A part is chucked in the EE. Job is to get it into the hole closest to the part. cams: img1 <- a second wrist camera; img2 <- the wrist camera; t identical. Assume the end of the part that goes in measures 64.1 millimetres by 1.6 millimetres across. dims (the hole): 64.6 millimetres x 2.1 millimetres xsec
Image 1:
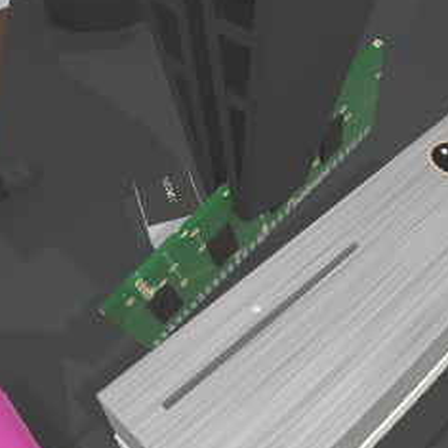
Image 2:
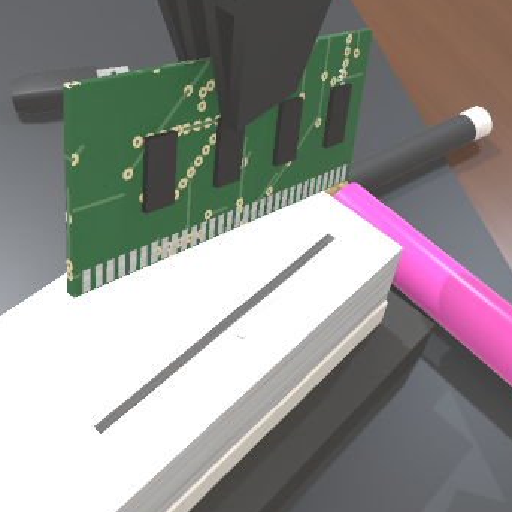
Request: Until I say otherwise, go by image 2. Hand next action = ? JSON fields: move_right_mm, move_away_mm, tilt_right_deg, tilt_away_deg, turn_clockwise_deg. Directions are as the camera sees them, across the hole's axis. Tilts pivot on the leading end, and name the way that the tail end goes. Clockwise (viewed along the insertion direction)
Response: {"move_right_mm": -0.1, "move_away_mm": 0.1, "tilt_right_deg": -2, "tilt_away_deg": -21, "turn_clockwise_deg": 0}
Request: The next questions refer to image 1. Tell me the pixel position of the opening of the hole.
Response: (268, 319)
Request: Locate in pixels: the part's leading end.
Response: (264, 232)
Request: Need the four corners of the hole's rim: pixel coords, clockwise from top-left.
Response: (162, 402), (352, 243), (358, 247), (169, 408)
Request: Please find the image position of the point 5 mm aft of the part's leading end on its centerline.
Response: (262, 223)
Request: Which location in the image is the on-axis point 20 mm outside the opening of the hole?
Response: (266, 265)
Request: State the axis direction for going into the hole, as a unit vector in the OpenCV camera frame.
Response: [0.04, 0.65, 0.76]
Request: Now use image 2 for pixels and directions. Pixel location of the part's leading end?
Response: (233, 227)
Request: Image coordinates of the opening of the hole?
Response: (228, 321)
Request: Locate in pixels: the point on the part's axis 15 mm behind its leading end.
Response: (240, 145)
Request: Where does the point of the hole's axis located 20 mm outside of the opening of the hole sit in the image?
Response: (231, 262)
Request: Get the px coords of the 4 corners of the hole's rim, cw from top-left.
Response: (96, 423), (326, 234), (333, 240), (103, 432)
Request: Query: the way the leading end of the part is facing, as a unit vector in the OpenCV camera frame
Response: [-0.09, 0.91, 0.40]
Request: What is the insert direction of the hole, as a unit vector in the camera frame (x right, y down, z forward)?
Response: [-0.04, 0.70, 0.71]
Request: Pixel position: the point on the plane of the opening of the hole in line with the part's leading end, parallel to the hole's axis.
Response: (229, 322)
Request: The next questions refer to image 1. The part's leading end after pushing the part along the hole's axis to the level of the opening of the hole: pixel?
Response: (268, 319)
